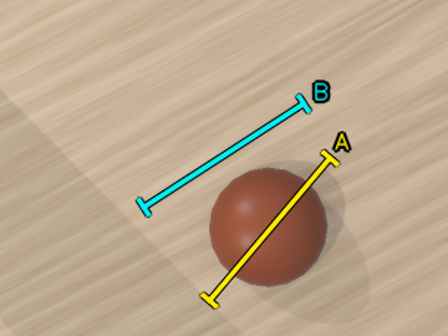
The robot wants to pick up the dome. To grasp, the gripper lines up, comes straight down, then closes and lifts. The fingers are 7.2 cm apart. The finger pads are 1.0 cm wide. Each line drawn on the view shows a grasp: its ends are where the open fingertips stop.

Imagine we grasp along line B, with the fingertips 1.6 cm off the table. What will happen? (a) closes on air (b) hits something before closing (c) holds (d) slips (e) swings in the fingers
a
